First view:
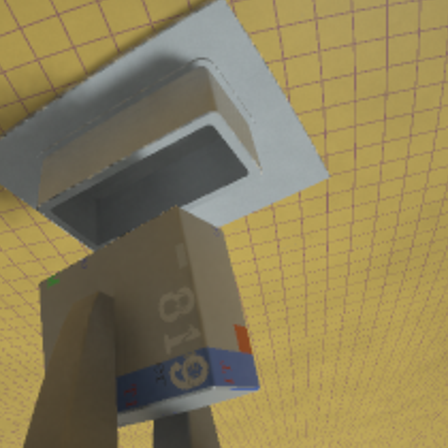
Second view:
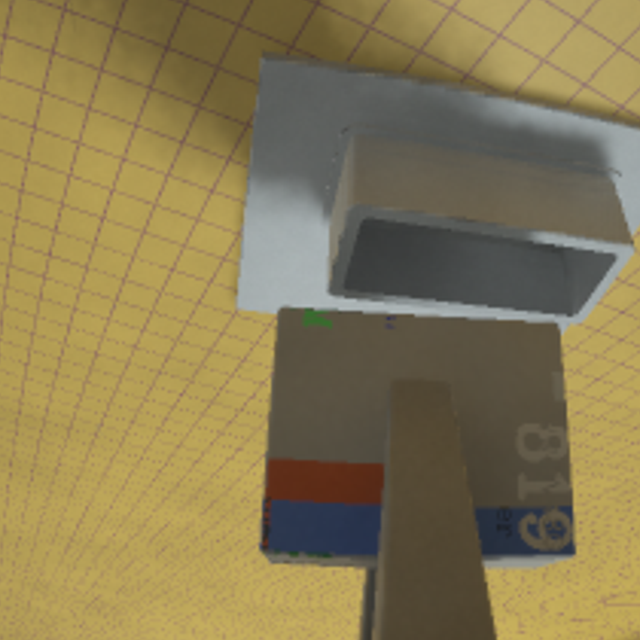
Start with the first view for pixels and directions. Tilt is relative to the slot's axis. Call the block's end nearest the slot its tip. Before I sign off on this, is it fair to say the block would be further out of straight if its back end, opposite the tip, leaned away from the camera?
Yes
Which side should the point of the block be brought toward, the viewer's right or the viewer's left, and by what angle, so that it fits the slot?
The viewer's right, 6°
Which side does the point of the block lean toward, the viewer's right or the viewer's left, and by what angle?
The viewer's left, 6°
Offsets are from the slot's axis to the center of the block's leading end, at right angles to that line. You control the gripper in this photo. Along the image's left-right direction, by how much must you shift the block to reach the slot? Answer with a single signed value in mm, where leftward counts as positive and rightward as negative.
-6.7 mm
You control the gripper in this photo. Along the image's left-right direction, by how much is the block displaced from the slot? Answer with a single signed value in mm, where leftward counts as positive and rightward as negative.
+6.7 mm
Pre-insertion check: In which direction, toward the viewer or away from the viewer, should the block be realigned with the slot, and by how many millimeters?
Toward the viewer, 13.1 mm
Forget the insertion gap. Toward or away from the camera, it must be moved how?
Toward the camera
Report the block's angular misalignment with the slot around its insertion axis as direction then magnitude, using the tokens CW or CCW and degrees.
CCW 7
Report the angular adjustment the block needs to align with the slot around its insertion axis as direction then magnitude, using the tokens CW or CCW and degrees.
CW 7
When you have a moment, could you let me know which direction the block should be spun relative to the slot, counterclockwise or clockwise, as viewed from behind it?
Clockwise
